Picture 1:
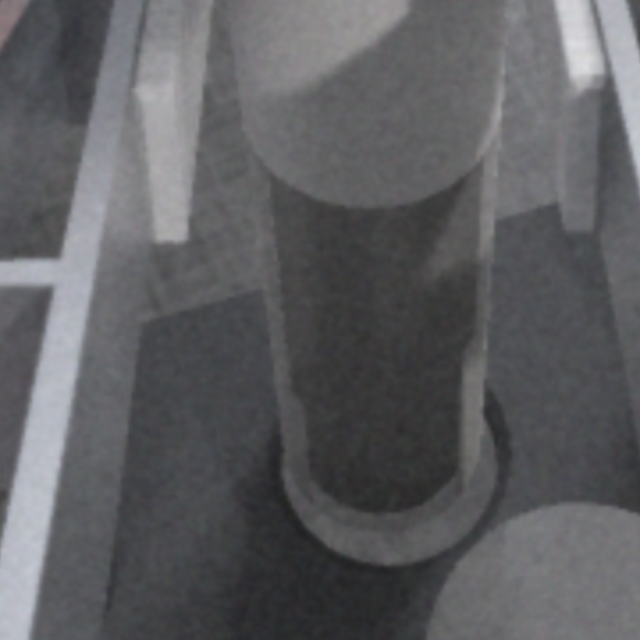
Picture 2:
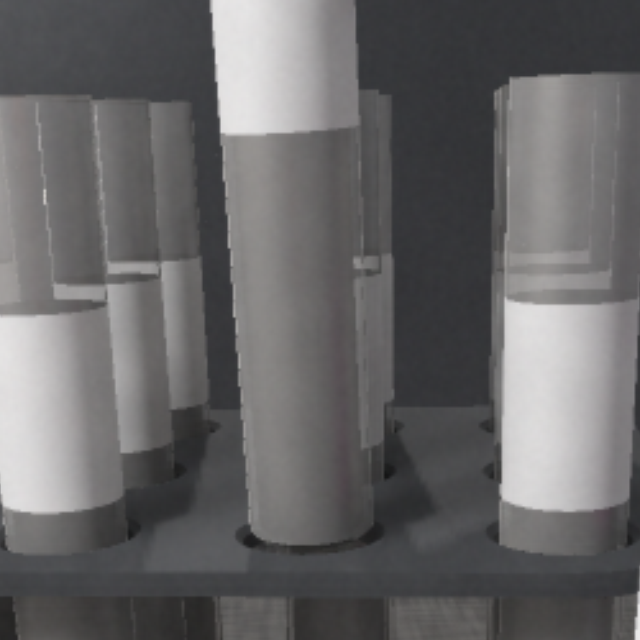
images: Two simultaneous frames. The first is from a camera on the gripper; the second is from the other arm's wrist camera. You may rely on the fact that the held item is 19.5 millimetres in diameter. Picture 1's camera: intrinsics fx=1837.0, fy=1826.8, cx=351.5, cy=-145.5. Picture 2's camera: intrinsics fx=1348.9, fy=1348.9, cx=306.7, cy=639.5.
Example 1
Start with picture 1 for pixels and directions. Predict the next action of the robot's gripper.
Tilt the held item's upper end 3 deg toward the viewer, pivoting on its lower end. Move the held item 1 mm toward the viewer. Then guide it straight in.
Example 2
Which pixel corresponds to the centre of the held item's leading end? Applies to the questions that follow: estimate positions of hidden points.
(381, 439)
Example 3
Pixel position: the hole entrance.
(389, 450)
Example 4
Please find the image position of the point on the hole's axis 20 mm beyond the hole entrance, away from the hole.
(387, 368)
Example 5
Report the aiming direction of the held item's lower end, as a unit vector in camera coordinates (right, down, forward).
[0.03, 0.67, 0.74]
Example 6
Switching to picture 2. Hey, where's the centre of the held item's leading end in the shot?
(312, 530)
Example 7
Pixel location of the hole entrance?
(310, 532)
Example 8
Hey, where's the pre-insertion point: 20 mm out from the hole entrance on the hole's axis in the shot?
(305, 407)
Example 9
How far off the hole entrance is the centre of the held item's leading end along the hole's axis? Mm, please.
1 mm
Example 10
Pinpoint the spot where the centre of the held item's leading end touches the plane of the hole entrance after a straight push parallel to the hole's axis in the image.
(312, 534)
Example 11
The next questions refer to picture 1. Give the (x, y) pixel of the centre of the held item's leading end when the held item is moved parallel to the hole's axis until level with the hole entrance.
(381, 442)
